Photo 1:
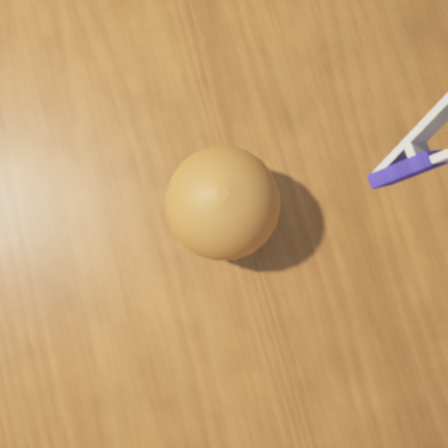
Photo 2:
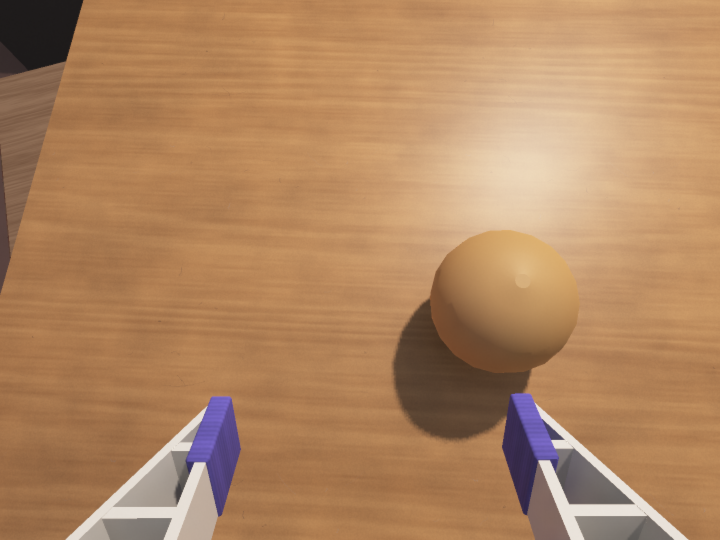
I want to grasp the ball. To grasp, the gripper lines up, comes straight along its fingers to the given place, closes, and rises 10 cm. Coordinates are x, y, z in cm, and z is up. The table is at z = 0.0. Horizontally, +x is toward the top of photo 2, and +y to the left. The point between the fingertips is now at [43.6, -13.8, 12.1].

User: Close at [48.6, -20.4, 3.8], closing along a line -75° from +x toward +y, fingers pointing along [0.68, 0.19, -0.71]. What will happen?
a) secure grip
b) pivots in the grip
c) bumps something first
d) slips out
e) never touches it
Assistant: a
